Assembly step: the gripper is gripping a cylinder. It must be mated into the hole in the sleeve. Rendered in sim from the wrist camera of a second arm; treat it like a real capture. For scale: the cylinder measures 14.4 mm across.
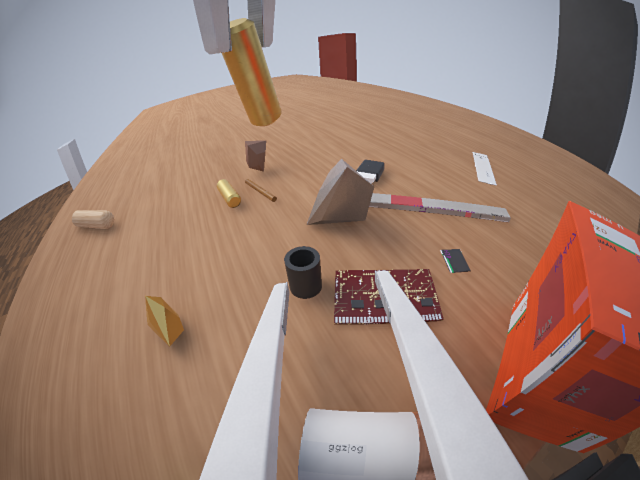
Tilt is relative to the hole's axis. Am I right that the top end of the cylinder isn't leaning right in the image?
Yes
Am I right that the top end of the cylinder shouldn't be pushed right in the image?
No
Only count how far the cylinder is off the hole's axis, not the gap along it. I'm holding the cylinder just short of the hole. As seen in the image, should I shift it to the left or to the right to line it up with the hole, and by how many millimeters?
To the right, 8 mm
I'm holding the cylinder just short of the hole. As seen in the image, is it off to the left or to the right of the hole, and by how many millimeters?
To the left, 8 mm
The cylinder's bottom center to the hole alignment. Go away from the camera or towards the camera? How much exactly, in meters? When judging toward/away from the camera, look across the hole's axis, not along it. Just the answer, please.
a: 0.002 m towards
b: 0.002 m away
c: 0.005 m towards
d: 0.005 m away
c
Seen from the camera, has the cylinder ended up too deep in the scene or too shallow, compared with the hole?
Too deep
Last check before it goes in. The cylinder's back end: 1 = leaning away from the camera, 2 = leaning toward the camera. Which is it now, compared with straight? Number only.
2
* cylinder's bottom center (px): [266, 118]
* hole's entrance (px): [301, 257]
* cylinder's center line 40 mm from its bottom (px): [237, 37]
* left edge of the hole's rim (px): [289, 259]
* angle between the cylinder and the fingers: 24°
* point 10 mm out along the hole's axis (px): [300, 244]
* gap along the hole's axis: 0.079 m
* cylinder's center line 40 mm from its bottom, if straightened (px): [256, 29]
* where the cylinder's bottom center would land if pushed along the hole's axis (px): [288, 254]
